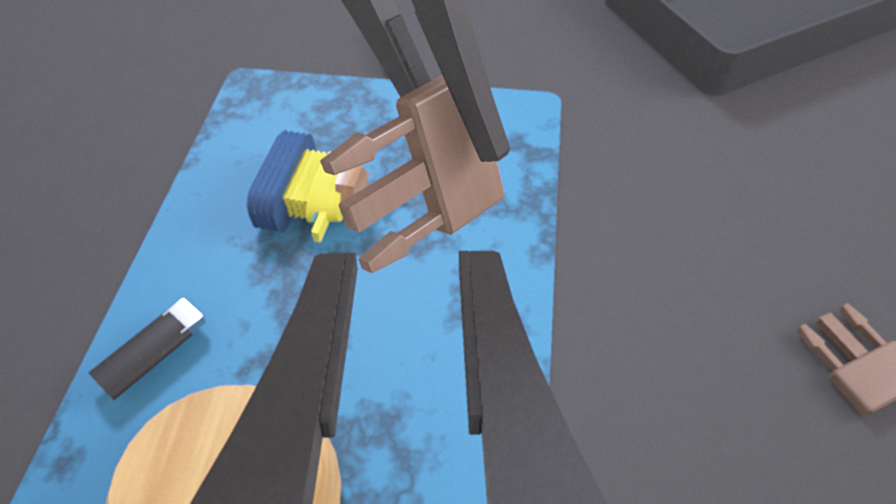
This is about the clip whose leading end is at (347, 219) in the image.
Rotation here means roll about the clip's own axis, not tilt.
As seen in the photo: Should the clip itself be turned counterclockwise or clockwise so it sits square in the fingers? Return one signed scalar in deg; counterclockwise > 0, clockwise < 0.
11
